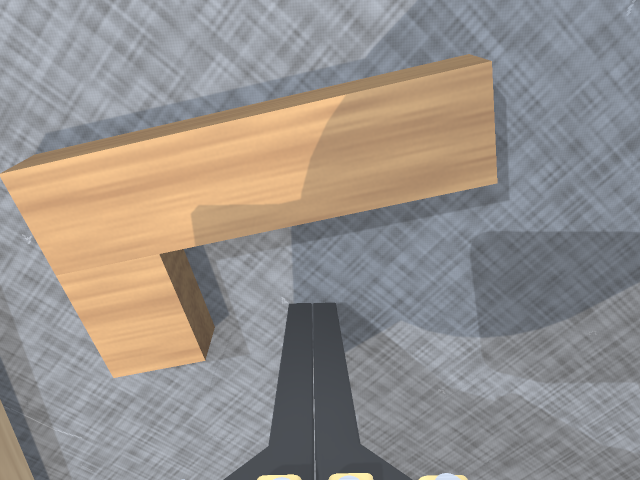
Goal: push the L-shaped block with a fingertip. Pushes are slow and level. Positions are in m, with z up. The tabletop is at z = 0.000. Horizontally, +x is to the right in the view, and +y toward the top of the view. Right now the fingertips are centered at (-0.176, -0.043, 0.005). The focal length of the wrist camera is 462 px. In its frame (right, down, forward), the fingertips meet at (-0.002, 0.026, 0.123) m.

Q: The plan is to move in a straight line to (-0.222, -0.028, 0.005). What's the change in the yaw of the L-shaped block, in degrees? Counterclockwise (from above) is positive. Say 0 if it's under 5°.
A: -24
